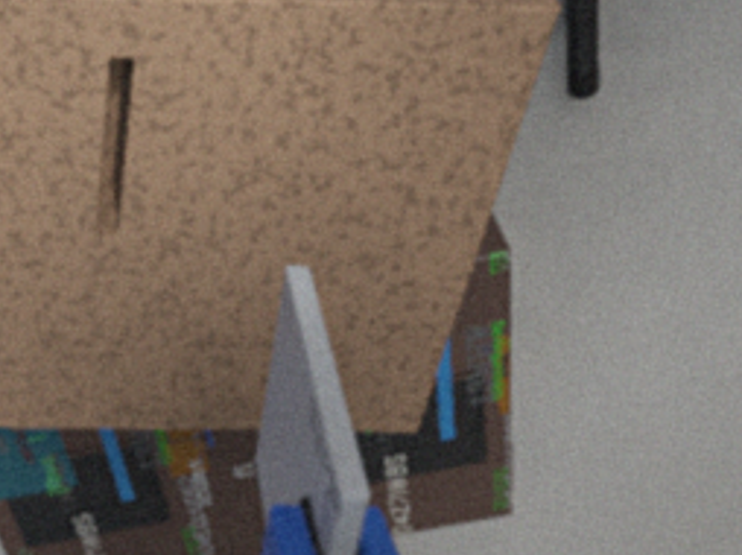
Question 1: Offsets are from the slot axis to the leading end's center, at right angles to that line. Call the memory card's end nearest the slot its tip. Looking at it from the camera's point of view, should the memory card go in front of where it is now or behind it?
front

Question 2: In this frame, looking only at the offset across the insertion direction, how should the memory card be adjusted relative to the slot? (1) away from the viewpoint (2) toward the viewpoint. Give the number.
2

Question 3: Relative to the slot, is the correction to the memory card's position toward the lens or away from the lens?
Toward the lens

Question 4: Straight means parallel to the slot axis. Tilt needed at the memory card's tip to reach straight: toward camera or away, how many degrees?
Toward, 5°

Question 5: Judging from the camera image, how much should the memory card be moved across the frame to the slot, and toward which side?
13.6 mm toward the left
